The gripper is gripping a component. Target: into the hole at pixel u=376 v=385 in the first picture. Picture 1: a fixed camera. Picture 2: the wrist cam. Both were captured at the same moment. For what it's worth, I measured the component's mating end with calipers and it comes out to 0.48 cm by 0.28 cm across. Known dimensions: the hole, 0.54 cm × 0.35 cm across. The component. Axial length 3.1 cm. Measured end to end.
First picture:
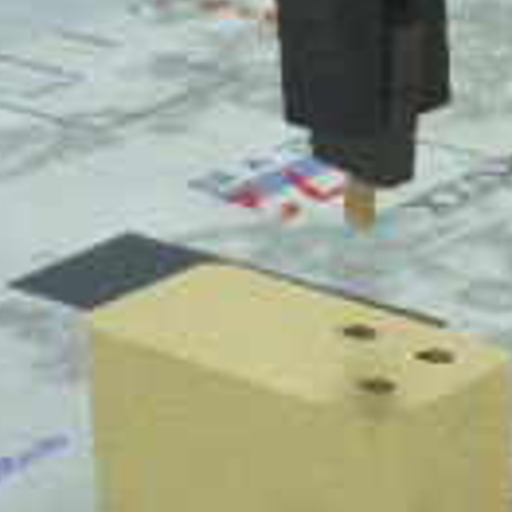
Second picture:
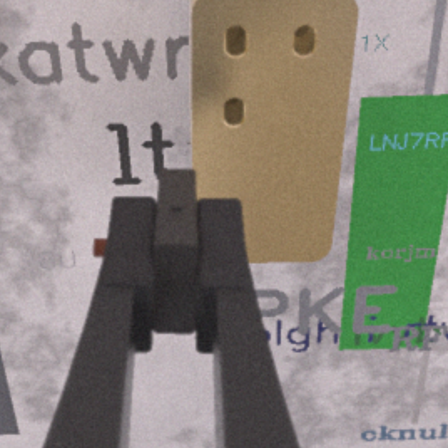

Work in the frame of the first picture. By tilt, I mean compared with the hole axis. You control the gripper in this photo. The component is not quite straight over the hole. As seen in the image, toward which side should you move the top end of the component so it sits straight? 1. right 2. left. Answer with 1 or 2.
2
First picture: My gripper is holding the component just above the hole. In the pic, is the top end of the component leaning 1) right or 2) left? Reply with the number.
1
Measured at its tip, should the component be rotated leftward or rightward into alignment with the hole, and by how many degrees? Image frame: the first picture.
Rightward, 5.1°
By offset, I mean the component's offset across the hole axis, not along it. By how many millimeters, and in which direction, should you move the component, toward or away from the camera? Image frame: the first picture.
30.2 mm toward the camera
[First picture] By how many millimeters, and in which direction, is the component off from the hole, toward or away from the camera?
30.2 mm away from the camera
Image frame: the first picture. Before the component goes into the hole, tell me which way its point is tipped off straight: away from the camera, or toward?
Away
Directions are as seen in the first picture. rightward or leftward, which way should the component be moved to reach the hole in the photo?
rightward
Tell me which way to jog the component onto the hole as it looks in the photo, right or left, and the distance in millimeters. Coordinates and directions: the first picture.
Right, 1.3 millimeters
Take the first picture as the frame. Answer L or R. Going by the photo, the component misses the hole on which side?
L
